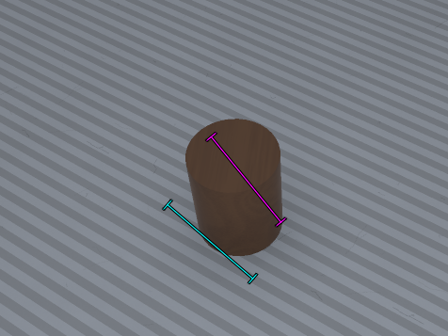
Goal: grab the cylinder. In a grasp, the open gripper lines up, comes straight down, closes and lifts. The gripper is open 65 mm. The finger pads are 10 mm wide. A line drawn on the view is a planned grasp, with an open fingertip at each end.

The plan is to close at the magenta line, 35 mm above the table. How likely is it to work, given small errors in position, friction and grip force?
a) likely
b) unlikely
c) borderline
a
